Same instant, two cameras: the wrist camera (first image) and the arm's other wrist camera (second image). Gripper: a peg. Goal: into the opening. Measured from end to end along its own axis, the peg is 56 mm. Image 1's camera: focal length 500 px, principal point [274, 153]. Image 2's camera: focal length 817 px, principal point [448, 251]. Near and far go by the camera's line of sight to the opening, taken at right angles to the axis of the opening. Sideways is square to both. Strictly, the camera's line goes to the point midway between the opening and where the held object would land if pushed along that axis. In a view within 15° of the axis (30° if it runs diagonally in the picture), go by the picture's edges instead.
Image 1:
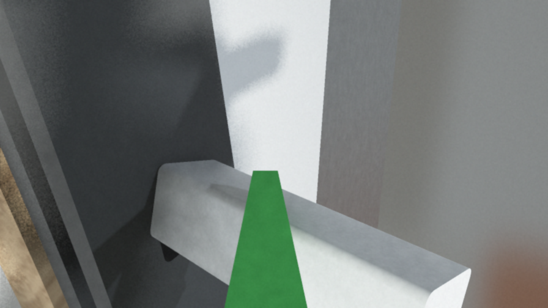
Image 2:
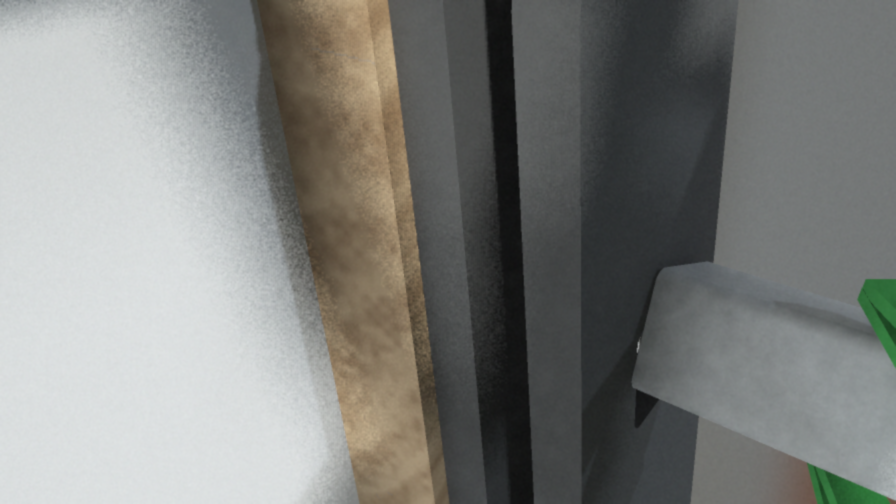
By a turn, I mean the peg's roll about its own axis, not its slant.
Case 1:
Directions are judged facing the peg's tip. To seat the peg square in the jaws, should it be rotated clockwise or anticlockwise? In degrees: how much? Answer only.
24 degrees clockwise
